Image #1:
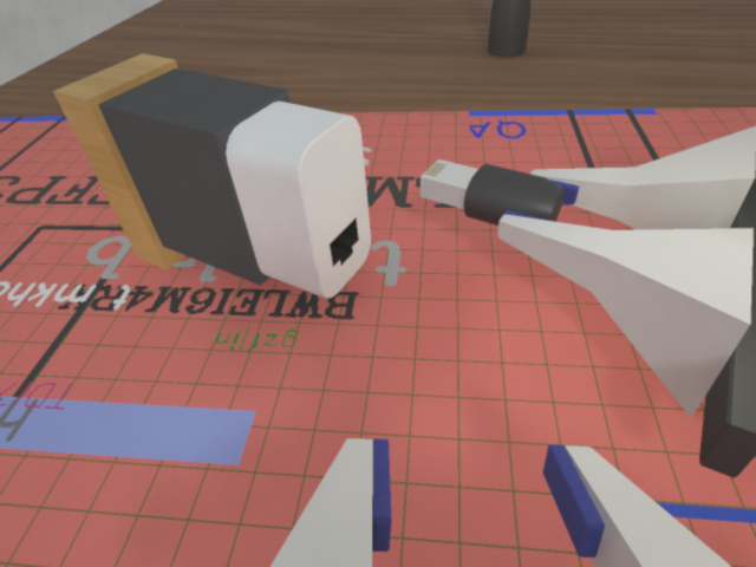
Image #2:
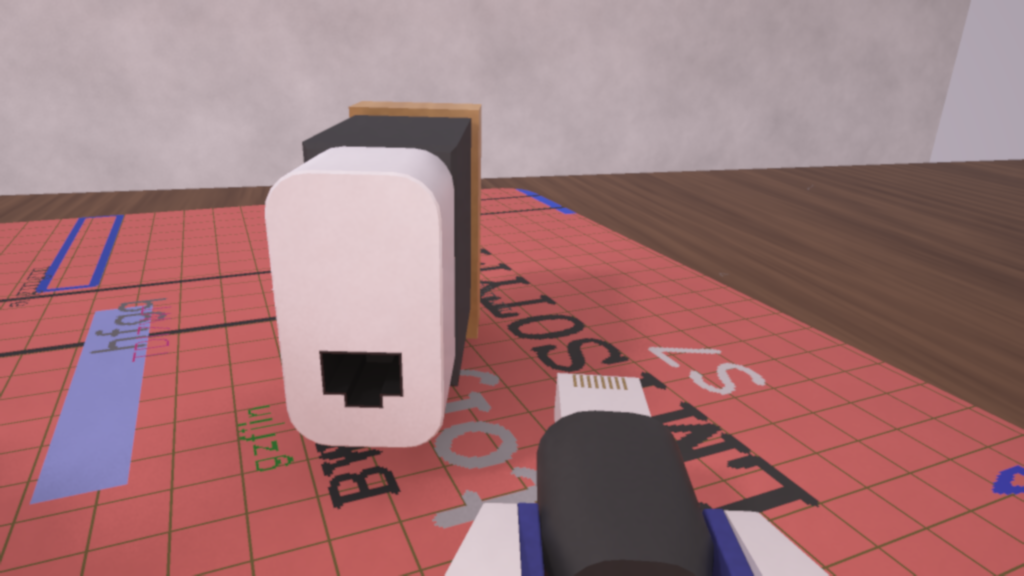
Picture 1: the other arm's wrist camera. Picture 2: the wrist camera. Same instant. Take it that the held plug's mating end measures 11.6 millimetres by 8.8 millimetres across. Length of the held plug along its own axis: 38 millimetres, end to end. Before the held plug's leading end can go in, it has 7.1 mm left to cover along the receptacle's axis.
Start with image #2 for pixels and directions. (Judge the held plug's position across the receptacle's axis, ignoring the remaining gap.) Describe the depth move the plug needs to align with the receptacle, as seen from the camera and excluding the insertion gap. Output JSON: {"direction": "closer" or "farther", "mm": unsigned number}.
{"direction": "farther", "mm": 4.7}
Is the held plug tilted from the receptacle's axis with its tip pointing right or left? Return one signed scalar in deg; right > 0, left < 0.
1
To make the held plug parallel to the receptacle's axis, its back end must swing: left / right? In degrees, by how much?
1° right
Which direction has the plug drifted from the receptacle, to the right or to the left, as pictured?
It has drifted to the right.
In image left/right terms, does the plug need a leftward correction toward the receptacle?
Yes
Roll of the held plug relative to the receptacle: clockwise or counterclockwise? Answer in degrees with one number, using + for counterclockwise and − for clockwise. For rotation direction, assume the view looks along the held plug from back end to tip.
-1
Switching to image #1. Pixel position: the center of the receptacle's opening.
(344, 241)
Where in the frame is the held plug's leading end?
(429, 177)
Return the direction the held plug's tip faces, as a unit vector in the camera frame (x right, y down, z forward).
[-0.85, -0.32, 0.42]
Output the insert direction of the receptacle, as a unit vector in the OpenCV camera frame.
[-0.86, -0.31, 0.40]
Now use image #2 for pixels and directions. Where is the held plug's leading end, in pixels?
(595, 394)
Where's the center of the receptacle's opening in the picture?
(361, 373)
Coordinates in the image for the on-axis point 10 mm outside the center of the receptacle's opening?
(346, 407)
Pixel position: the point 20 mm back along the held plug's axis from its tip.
(611, 480)
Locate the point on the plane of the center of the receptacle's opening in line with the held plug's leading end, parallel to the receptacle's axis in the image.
(590, 371)
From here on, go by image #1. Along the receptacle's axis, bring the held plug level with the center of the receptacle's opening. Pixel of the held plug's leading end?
(408, 172)
